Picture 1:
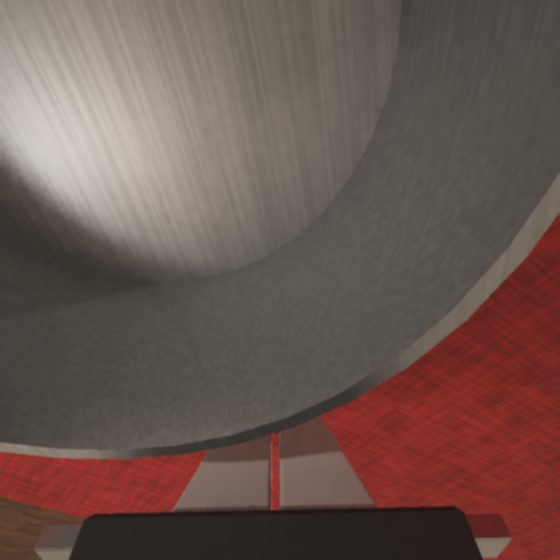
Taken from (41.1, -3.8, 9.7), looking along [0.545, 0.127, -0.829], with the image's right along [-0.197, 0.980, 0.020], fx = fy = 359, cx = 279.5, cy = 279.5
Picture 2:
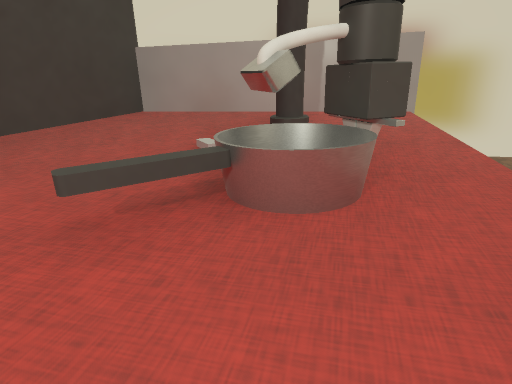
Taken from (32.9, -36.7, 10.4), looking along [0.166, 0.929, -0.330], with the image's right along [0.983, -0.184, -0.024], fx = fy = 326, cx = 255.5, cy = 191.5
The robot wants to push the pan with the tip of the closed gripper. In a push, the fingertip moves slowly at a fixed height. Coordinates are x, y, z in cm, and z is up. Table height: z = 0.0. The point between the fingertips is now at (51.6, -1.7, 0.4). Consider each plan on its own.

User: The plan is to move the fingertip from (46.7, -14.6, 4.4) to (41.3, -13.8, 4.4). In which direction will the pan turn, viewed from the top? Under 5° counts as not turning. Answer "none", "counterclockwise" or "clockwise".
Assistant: clockwise

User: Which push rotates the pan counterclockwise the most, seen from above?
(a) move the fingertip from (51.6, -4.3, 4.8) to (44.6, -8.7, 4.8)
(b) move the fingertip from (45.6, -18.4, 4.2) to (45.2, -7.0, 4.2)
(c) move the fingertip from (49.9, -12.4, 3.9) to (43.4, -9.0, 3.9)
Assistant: (b)
